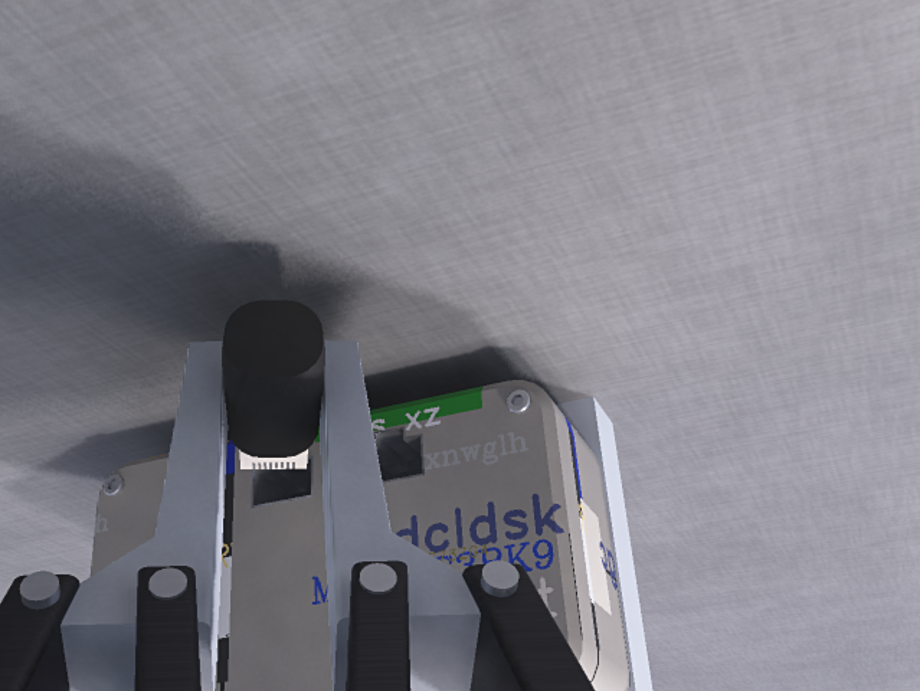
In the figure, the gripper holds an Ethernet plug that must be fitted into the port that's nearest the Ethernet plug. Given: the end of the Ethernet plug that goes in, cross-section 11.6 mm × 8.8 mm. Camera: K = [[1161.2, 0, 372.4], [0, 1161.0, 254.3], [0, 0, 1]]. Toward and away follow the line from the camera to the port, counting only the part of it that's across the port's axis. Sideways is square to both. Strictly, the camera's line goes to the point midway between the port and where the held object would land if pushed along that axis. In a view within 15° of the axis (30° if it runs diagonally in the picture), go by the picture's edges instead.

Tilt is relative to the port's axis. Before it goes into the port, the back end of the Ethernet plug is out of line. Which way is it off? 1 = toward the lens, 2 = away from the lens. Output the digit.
1

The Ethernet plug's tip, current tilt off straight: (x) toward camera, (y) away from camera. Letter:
y

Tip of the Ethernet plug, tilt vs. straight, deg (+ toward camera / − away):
-24°

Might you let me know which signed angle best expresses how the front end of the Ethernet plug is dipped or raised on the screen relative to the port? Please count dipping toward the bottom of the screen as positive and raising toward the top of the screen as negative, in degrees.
+15°

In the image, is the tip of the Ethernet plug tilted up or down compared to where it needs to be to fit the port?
down

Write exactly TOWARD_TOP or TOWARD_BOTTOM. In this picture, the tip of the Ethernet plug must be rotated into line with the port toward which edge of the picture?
TOWARD_TOP

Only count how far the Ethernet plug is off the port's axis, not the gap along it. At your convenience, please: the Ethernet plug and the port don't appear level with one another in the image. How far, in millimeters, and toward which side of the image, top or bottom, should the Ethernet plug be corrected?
Toward the bottom, 3.6 mm

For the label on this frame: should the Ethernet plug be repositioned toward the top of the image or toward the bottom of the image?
Bottom

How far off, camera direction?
1.1 mm too close to the camera.

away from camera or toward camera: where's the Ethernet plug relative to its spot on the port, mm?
toward camera, 1.1 mm

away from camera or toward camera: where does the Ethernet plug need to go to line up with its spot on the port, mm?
away from camera, 1.1 mm
